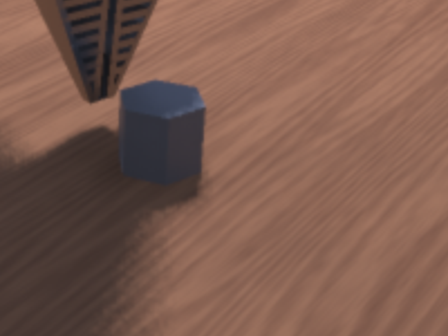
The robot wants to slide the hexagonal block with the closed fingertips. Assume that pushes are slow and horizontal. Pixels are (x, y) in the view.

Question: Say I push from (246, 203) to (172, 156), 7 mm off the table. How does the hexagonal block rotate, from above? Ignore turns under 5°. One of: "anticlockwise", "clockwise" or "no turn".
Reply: no turn

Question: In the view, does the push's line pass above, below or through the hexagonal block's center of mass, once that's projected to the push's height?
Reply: Through it

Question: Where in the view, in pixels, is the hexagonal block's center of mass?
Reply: (160, 131)
